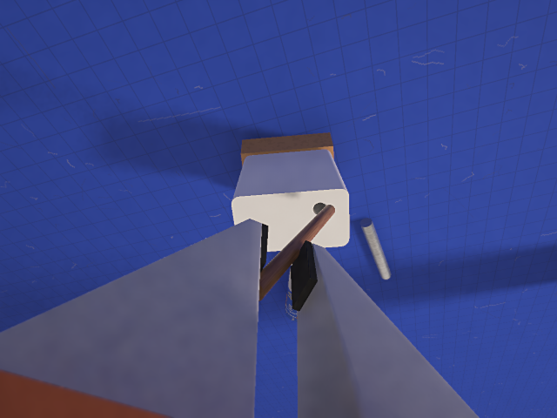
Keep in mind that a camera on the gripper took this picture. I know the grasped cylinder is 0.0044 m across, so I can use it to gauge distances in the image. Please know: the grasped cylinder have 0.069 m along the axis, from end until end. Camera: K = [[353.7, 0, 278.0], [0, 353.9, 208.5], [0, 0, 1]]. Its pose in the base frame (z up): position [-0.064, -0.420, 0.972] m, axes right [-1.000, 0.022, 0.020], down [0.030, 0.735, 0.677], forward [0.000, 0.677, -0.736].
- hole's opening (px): [320, 209]
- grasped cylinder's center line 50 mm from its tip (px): [285, 258]
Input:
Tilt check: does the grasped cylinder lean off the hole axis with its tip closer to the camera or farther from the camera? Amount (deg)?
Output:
farther, 16°
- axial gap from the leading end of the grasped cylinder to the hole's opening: 9.8 mm
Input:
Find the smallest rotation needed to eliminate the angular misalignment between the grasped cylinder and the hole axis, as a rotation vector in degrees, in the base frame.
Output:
[-10, -20, -6]
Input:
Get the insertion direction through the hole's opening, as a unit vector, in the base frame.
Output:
[-0.02, 0.30, -0.96]
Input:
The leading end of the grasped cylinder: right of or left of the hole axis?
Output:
right
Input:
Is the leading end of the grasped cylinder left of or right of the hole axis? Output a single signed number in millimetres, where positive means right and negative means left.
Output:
+3.6
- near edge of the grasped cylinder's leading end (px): [328, 204]
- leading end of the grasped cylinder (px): [329, 210]
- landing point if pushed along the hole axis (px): [326, 199]
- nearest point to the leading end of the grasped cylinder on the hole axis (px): [322, 220]
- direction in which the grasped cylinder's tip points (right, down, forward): [0.36, -0.24, 0.90]
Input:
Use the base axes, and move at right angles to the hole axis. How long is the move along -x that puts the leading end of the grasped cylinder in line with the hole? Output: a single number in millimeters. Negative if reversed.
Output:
-2.6
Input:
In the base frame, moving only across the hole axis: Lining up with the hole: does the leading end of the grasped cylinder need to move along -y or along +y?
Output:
+y
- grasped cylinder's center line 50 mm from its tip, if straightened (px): [354, 295]
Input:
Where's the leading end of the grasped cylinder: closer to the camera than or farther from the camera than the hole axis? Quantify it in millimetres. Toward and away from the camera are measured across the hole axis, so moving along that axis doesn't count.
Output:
closer, 3.5 mm
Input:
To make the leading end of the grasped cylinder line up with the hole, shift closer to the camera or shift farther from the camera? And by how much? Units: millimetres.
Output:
farther, 3.5 mm
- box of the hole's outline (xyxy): [313, 203, 327, 215]
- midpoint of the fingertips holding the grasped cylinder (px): [279, 246]
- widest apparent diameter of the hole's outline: 14 px
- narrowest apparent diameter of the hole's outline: 13 px
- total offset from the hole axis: 5.0 mm
